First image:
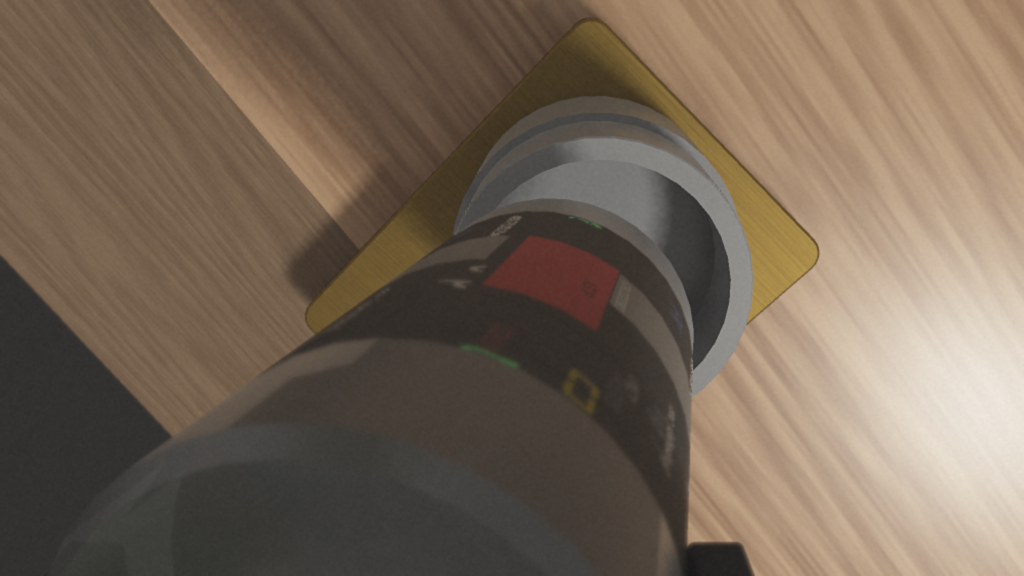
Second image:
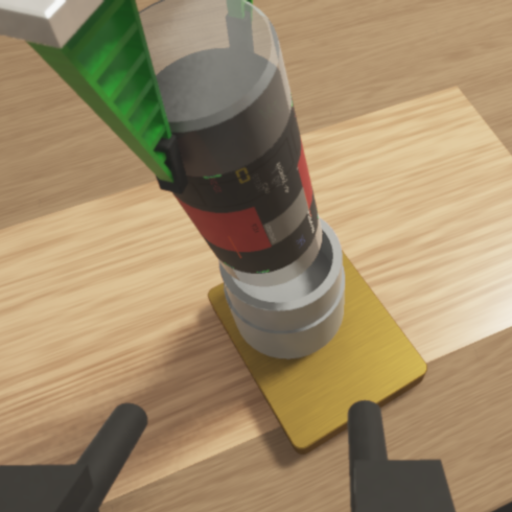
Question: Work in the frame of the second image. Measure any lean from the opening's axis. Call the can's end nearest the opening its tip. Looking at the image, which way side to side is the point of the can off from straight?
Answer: Right

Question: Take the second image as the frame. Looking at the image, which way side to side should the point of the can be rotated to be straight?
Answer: Left

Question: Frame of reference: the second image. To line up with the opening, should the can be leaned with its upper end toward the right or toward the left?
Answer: Its upper end should be leaned toward the right.

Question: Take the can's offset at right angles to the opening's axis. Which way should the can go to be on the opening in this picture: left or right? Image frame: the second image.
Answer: right

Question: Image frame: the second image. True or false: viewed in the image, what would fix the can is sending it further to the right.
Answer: True

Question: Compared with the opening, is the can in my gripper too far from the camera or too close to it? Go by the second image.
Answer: It's too close to the camera.

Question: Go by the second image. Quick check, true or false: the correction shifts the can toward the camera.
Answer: False

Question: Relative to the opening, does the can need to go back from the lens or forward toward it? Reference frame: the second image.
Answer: Back from the lens, 8.2 mm.

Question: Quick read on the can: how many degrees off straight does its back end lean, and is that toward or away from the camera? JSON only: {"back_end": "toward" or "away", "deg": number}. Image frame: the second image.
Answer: {"back_end": "toward", "deg": 5.3}
